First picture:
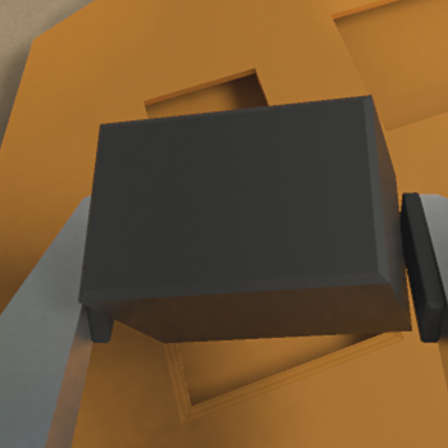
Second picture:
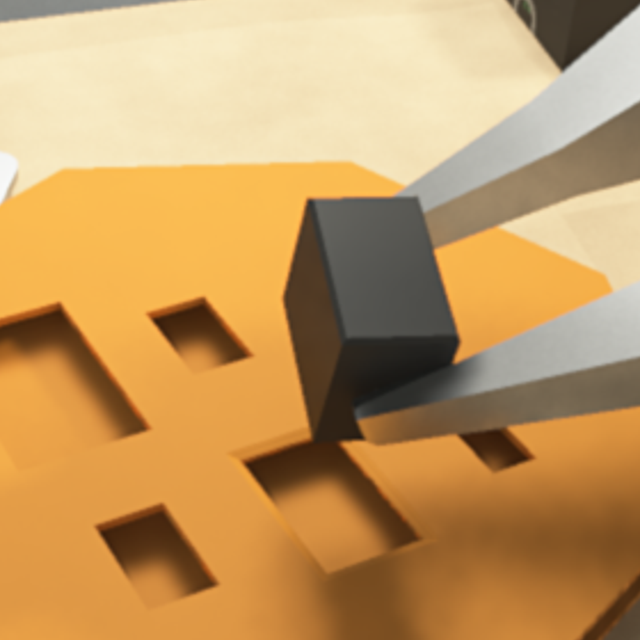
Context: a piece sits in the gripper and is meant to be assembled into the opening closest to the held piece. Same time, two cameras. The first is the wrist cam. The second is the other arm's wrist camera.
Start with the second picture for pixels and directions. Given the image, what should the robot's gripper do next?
Tilt the piece's upper end 7.0° left and 11.7° farther from the camera, pivoting on its leading end. Twist it 18.7° counterclockwise, as seen from its upper end. Move the piece 1.2 mm left and 2.3 mm closer to the camera. Then slide it straight in.
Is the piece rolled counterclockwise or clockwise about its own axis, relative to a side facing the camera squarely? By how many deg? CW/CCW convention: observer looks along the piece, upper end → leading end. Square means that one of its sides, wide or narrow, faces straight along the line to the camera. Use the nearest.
Counterclockwise, 24.2°
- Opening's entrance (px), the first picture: (270, 302)
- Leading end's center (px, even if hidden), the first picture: (284, 258)
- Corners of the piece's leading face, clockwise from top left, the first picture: (181, 202), (390, 184), (405, 325), (173, 336)
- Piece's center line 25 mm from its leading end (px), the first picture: (232, 198)
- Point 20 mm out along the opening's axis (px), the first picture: (270, 262)
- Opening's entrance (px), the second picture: (329, 495)
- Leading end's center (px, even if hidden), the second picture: (349, 369)
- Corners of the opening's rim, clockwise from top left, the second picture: (240, 456), (331, 427), (424, 535), (327, 570)
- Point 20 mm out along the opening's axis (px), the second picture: (338, 410)
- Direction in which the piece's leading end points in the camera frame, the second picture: [-0.09, 0.63, 0.77]
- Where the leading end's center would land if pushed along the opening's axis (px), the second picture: (337, 487)
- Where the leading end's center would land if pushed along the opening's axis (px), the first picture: (282, 314)
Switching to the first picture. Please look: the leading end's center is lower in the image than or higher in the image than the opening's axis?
Lower
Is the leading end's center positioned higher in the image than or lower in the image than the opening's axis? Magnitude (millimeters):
Lower, 1.8 mm
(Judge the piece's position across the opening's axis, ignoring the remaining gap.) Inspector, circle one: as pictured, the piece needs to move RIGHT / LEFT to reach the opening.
Left
